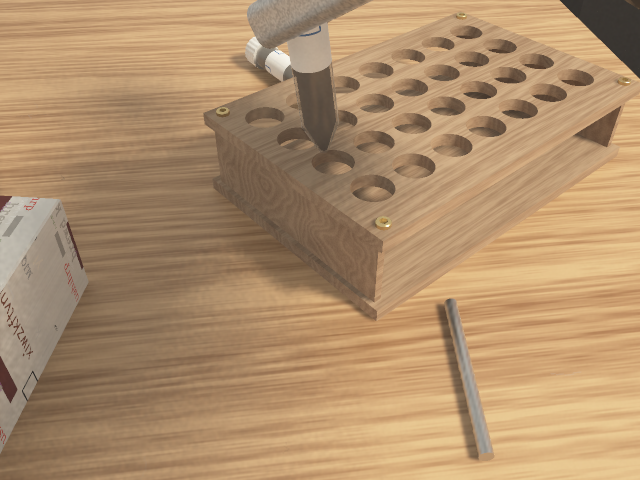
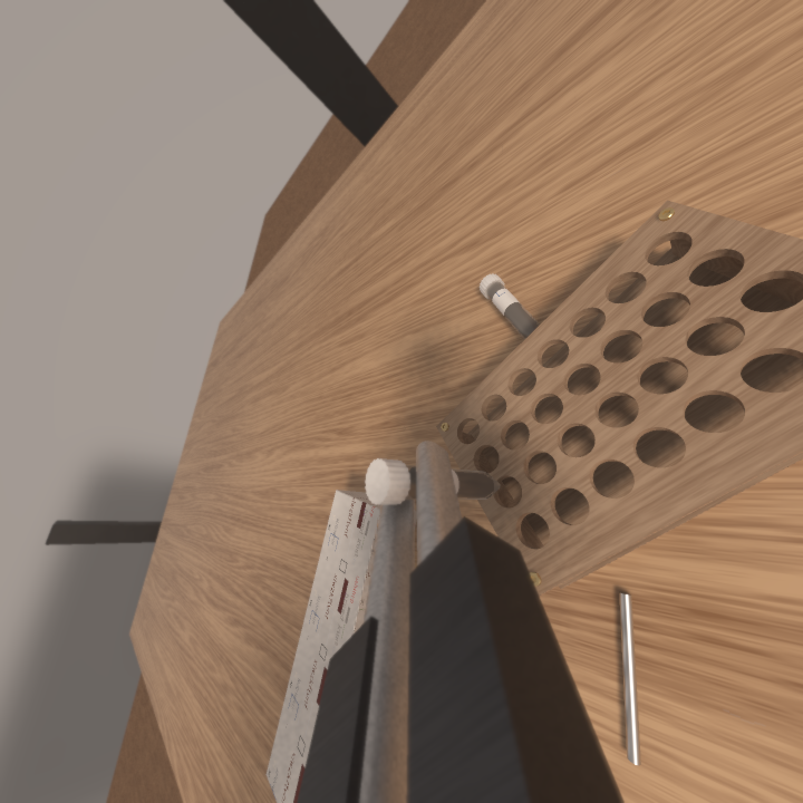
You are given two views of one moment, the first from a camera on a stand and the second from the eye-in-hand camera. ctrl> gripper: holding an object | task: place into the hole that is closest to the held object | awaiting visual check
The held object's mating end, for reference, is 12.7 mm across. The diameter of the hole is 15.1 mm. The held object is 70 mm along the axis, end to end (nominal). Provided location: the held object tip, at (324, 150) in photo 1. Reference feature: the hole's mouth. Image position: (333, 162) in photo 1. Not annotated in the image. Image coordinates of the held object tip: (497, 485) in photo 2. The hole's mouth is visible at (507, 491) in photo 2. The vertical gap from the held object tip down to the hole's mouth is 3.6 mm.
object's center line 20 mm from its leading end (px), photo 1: (317, 101)
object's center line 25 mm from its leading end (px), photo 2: (462, 484)
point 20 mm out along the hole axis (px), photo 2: (485, 488)
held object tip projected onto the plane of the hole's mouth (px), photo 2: (501, 486)
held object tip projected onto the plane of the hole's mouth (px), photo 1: (324, 158)

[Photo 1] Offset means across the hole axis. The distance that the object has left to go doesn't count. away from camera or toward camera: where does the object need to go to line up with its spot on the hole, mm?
toward camera, 1.9 mm

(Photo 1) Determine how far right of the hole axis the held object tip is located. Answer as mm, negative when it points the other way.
-3.2

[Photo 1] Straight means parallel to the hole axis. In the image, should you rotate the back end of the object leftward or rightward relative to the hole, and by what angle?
Rightward, 7°

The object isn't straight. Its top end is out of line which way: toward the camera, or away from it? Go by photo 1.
toward

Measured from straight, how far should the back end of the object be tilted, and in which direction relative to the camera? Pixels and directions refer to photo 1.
5°, away from the camera
